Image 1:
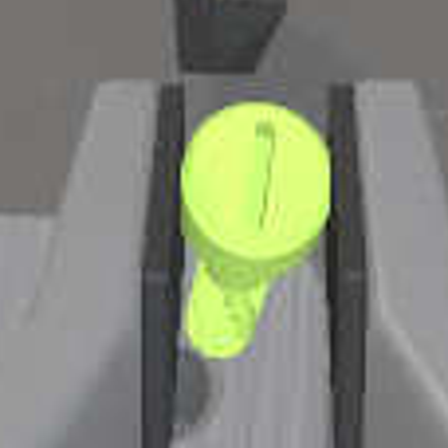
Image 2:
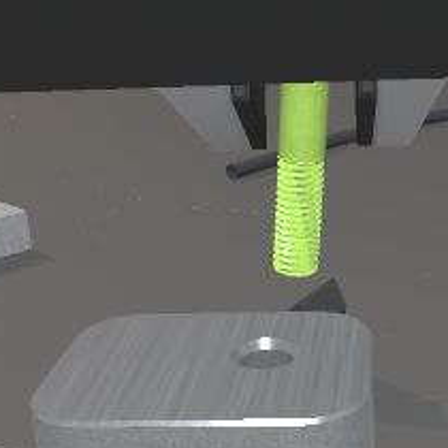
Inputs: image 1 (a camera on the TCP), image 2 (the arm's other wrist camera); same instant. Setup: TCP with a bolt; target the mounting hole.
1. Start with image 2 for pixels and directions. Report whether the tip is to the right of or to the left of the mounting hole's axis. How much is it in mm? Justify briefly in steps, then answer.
Tip at (295, 268), mounting hole at (265, 353)
Gap along the axis ≈ 12.1 mm
Pushed straight in, it lands at (300, 351)
Its miss has a component of 34.6 px right
Scale that way ≈ 7.33 px/mm
Offset = 34.6 / 7.33 = 4.7 mm
Final answer: right, 4.7 mm

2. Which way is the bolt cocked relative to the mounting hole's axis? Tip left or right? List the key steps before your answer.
Tip at (295, 268)
20 mm back along its center line: (303, 118)
If it were straight, that would be at (286, 115)
The difference has a component of 16.1 px right
At about 8.19 px/mm, that's 16.1 / 8.19 = 2.0 mm
Its back end leans asin(2.0 / 20) = 6° that way, so its tip points left
Final answer: left

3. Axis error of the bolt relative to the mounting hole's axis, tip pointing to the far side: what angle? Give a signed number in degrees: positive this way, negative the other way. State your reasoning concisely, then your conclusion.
Tip at (295, 268)
20 mm back along its center line: (303, 118)
If it were straight, that would be at (286, 115)
The difference has a component of 3.0 px to the near side
At about 1.59 px/mm, that's 3.0 / 1.59 = 1.9 mm
Its back end leans asin(1.9 / 20) = 5° that way, so its tip points to the far side
Final answer: 5

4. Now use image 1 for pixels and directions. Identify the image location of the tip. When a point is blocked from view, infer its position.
(220, 323)

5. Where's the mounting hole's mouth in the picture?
(169, 383)

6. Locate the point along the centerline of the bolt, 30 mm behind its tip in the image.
(258, 178)

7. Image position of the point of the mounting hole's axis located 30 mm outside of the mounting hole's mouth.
(158, 223)

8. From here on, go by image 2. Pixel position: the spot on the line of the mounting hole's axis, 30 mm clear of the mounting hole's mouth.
(249, 133)

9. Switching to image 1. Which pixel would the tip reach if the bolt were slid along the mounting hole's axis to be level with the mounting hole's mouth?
(221, 382)
